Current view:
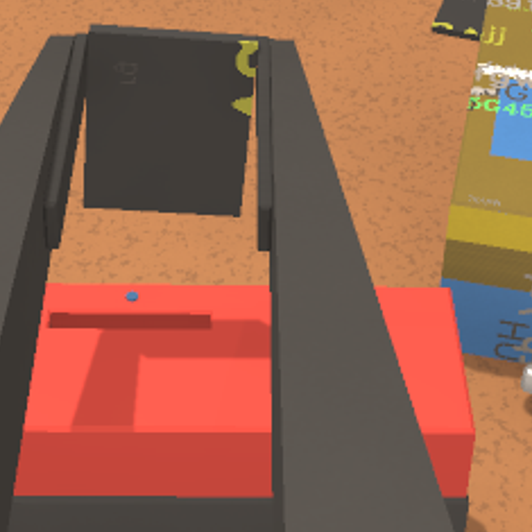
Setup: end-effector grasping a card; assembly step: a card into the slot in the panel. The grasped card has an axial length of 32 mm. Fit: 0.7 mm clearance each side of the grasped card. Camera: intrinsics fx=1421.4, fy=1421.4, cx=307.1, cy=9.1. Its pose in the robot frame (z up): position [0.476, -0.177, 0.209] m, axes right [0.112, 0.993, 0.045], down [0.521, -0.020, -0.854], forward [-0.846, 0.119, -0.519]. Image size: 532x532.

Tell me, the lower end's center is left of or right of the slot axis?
Right
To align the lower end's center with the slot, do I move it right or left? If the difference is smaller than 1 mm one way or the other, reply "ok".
Left
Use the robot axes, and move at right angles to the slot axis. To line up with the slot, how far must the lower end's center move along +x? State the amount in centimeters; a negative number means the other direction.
+0.27
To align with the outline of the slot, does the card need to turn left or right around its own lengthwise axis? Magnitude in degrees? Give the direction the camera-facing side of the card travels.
0°
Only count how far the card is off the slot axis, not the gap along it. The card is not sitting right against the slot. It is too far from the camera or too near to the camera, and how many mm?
Too far from the camera, by 2.7 mm.
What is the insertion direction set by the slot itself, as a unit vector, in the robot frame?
[0.00, 0.00, -1.00]
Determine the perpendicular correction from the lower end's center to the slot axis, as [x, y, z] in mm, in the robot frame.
[2.7, -5.3, 0.0]
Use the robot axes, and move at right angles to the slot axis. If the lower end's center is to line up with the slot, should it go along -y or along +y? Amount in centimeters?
0.53 cm -y
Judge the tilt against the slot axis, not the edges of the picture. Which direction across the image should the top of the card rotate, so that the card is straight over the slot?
Left
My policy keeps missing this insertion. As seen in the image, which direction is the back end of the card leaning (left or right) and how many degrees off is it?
Right, 4 degrees
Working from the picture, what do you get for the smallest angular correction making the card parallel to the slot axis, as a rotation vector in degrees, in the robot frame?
[4, 0, 0]
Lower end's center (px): (162, 208)
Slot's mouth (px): (130, 319)
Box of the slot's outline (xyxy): [47, 310, 210, 327]
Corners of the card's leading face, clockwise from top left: (84, 199), (240, 209), (240, 218), (82, 208)
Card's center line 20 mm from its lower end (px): (169, 102)
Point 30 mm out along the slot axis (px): (125, 168)
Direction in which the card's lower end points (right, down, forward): [-0.11, 0.85, 0.51]
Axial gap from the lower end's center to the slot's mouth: 2.00 cm
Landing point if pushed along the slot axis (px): (163, 306)
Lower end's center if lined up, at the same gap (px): (127, 221)
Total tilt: 4°
